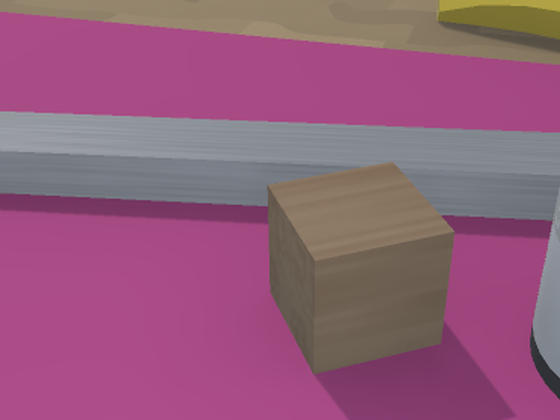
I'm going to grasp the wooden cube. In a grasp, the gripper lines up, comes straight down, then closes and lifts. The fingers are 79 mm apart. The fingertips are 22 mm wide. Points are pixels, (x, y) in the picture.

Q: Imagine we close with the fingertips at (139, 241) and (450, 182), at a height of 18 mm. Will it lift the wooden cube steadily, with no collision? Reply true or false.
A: false
